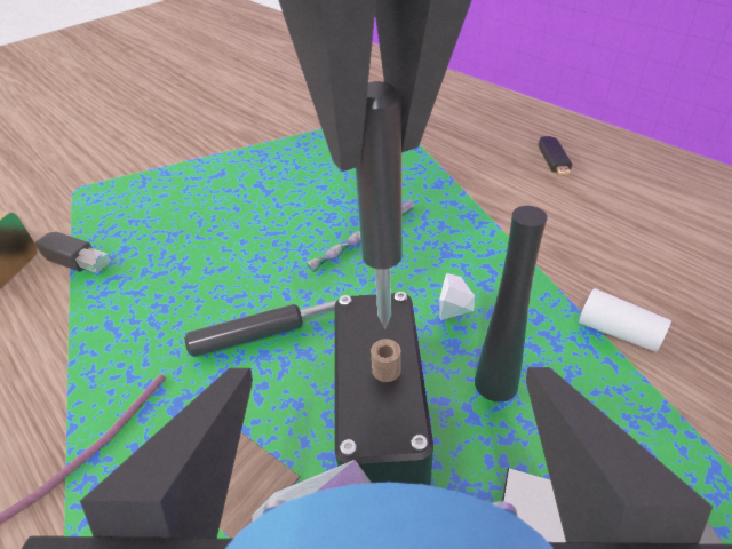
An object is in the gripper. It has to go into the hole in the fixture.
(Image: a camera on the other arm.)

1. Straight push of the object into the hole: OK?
Yes. It's lined up and straight, so push it straight in.
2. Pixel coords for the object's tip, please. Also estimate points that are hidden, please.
(385, 328)
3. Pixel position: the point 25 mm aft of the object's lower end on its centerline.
(383, 281)
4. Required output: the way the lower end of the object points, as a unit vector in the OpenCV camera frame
[0.05, 0.72, 0.69]
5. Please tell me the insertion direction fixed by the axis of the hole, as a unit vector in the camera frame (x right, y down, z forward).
[0.05, 0.72, 0.69]
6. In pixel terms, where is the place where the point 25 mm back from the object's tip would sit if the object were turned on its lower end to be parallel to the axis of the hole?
(383, 281)
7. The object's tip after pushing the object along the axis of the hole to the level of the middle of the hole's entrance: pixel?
(386, 351)
